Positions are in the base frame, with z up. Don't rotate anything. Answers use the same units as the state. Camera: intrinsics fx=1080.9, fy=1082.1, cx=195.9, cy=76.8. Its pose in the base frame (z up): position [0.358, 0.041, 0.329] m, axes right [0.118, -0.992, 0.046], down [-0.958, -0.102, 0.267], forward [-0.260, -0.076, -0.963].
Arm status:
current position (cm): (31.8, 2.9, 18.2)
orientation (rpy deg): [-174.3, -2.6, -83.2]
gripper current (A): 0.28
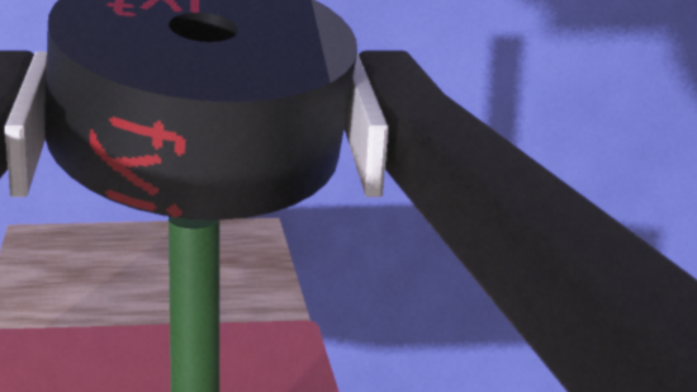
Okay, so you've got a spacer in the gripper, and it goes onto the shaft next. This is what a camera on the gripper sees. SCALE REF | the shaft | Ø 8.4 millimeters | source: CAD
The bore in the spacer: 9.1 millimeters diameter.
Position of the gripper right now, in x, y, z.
(31.8, 2.9, 18.2)
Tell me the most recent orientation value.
[-174.3, -2.6, -83.2]
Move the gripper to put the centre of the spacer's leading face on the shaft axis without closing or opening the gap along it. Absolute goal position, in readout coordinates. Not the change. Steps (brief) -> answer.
Now at (31.8, 2.9, 18.2)
Move by (0.0, -0.1, -2.1)
x: 31.8 + 0.0 = 31.8
y: 2.9 - 0.1 = 2.8
z: 18.2 - 2.1 = 16.1
Answer: (31.8, 2.8, 16.1)
